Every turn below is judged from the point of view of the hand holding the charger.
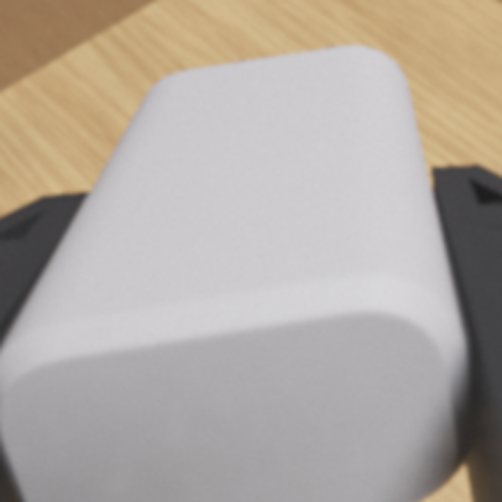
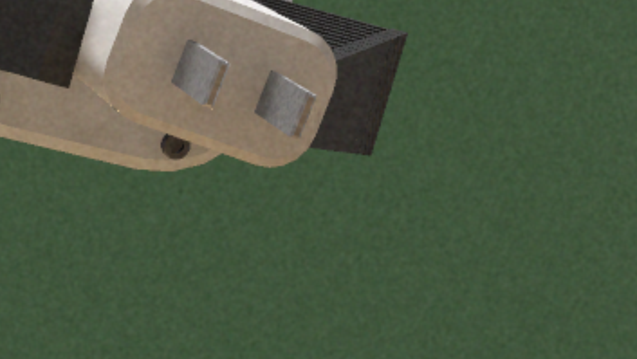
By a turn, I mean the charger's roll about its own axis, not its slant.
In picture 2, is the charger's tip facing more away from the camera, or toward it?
toward
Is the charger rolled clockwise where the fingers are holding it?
no
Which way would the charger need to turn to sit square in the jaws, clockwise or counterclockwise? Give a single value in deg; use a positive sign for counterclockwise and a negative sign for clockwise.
-5
